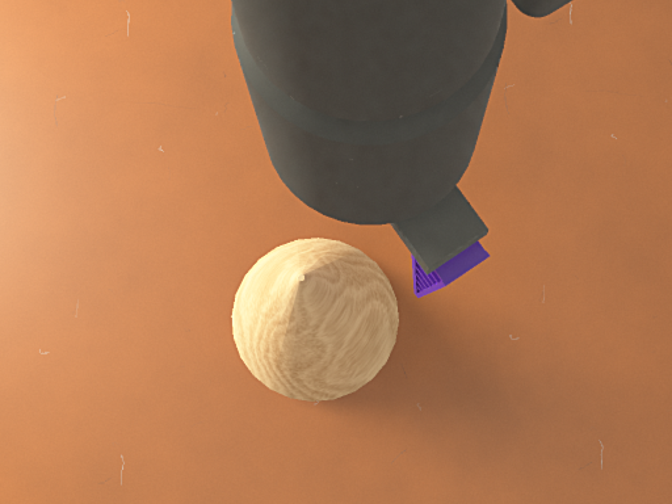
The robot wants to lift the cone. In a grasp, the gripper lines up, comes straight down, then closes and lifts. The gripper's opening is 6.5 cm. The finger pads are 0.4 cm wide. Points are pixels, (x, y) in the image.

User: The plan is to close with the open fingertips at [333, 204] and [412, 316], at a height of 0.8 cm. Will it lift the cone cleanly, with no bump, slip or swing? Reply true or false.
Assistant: false
